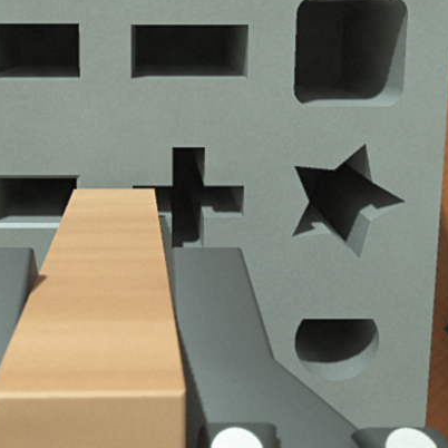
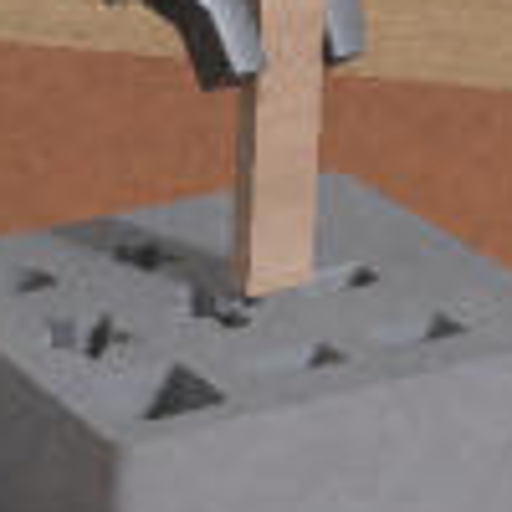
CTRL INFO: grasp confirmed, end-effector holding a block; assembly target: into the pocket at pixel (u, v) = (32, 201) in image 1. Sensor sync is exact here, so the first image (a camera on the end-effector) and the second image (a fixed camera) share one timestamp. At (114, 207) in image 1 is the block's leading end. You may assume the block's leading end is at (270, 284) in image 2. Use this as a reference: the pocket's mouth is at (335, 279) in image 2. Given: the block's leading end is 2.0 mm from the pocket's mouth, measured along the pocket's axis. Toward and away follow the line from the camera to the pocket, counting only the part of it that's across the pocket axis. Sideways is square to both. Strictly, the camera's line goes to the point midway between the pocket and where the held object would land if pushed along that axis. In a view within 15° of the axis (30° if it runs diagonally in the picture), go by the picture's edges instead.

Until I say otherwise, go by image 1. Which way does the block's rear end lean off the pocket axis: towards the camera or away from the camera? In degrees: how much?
towards, 3°
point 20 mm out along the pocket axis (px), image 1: (13, 232)
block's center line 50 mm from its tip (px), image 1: (103, 301)
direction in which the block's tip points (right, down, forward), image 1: [-0.02, -0.11, 0.99]
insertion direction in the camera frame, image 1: [0.00, -0.16, 0.99]
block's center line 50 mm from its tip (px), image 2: (280, 66)
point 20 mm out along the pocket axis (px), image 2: (339, 193)
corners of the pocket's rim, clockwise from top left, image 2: (289, 279), (357, 264), (381, 279), (313, 295)
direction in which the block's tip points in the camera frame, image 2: [-0.03, 0.93, 0.36]
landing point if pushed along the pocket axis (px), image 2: (270, 292)
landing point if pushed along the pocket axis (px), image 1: (114, 204)
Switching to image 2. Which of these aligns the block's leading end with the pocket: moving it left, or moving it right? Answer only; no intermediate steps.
right
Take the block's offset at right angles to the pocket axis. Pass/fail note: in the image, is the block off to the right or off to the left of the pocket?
Off to the left
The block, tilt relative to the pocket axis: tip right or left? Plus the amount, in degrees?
0°
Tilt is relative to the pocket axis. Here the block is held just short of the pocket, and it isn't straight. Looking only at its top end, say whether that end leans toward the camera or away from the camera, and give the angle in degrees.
Toward the camera, 3°
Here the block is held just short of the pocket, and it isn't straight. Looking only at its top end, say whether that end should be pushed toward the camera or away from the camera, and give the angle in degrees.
Away from the camera, 3°
